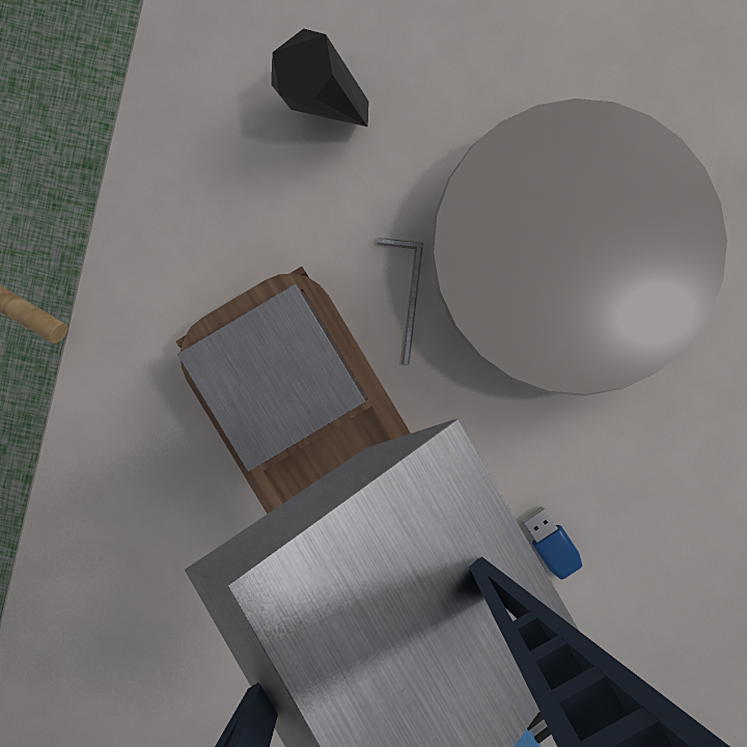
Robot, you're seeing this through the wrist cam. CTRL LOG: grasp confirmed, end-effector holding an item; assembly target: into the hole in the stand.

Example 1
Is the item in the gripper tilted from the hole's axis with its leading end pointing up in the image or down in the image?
down
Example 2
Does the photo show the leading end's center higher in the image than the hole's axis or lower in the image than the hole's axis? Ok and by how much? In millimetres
1.4 mm lower
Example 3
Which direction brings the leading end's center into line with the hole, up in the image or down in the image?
up
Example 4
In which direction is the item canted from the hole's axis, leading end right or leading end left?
left
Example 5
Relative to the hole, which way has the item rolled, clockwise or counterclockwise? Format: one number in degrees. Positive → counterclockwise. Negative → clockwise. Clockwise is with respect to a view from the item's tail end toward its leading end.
-1
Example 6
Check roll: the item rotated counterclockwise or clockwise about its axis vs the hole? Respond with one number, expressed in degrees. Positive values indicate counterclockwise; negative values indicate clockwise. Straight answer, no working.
-1
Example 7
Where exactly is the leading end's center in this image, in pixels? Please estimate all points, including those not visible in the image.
(339, 596)
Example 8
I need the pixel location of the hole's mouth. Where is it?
(350, 492)
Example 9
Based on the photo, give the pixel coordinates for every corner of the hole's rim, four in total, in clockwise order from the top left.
(262, 471), (372, 405), (437, 514), (328, 579)
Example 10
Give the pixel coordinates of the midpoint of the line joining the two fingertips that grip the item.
(373, 637)
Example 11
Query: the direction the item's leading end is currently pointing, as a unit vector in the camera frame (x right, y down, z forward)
[-0.47, 0.27, 0.84]
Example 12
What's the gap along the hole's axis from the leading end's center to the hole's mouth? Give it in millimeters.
Hard to tell from nearly end-on: probably 83 to 107 mm. A side view would settle it.
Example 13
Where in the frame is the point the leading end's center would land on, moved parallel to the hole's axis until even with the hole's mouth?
(352, 496)
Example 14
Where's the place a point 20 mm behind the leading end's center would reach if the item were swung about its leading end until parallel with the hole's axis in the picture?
(334, 640)
